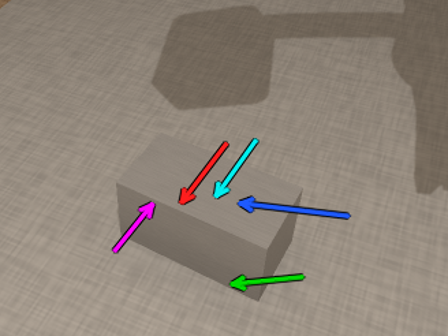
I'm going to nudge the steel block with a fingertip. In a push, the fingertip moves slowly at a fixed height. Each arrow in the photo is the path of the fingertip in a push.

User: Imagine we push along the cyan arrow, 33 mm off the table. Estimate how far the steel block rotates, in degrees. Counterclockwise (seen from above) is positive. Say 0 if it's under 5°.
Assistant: 0
